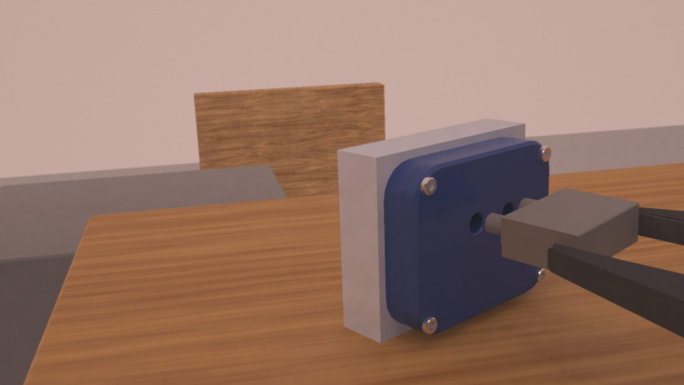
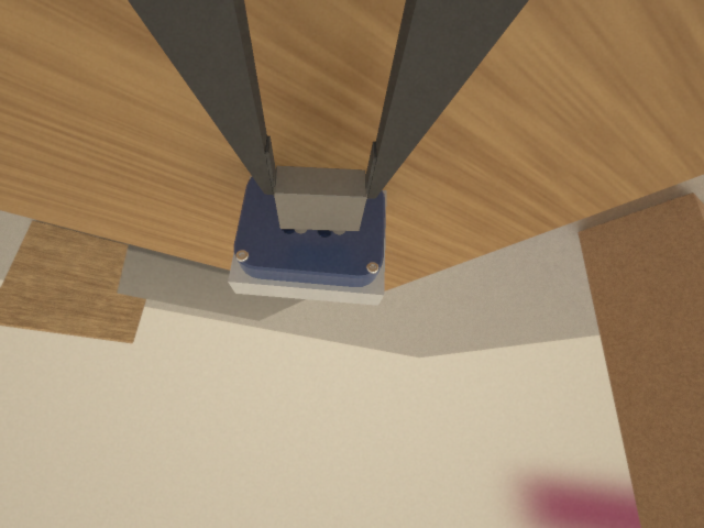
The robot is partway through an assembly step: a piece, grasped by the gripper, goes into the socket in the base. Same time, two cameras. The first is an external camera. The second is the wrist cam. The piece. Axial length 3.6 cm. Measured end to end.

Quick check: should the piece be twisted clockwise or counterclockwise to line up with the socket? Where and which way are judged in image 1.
clockwise
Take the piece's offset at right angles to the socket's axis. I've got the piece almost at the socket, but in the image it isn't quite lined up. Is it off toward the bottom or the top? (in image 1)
top
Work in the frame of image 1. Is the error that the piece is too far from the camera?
No
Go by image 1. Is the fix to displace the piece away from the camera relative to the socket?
Yes
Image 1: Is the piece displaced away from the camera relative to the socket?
No
